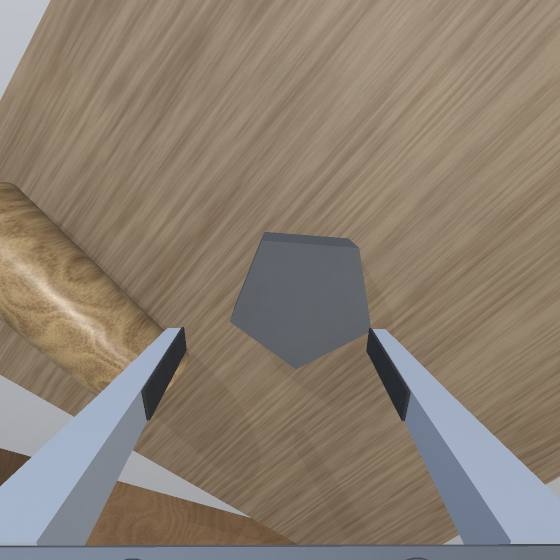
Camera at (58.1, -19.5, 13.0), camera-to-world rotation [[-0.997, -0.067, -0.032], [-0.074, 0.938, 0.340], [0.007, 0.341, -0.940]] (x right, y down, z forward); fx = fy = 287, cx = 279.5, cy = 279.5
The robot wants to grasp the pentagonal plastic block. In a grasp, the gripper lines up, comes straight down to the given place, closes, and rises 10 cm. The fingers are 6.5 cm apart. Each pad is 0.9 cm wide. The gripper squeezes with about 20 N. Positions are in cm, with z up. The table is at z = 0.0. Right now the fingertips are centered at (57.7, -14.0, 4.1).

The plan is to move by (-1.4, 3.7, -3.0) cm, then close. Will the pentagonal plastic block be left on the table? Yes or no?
Yes

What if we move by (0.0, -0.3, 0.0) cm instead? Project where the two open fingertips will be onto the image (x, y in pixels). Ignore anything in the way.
(185, 332) and (368, 332)

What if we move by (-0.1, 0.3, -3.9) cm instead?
(212, 300) and (345, 301)
